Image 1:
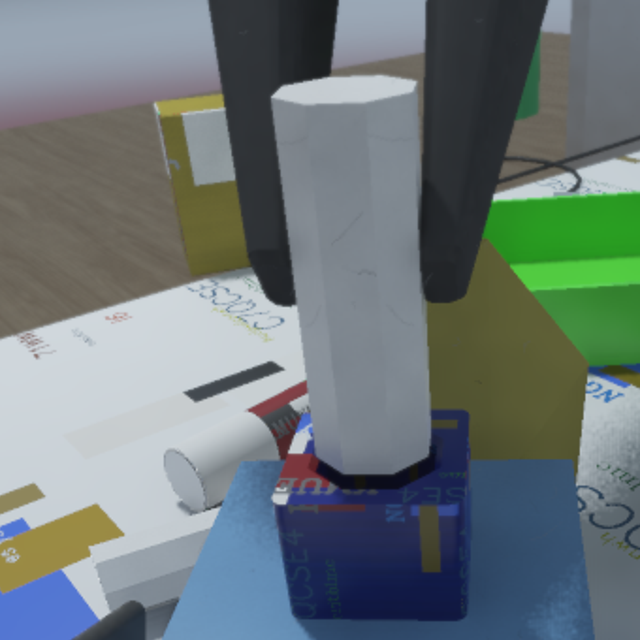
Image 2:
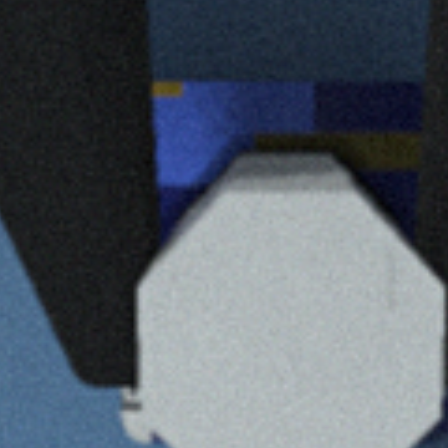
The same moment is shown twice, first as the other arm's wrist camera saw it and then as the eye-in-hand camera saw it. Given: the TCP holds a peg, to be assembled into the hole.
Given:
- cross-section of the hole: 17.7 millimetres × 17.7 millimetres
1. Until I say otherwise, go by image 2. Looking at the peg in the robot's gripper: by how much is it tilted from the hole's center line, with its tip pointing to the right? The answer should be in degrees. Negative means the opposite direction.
0
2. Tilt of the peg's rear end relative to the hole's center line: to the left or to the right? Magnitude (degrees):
0°
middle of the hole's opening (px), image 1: (376, 453)
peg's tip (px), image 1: (374, 444)
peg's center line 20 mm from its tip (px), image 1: (364, 319)
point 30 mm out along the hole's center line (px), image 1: (359, 259)
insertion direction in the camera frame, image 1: [0.06, 0.83, 0.56]
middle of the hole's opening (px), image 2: (289, 268)
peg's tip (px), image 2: (286, 269)
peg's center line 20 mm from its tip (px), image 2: (287, 296)
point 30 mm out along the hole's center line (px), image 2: (289, 312)
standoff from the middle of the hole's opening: 1.5 mm
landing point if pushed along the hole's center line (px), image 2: (286, 267)
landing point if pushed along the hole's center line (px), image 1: (375, 452)
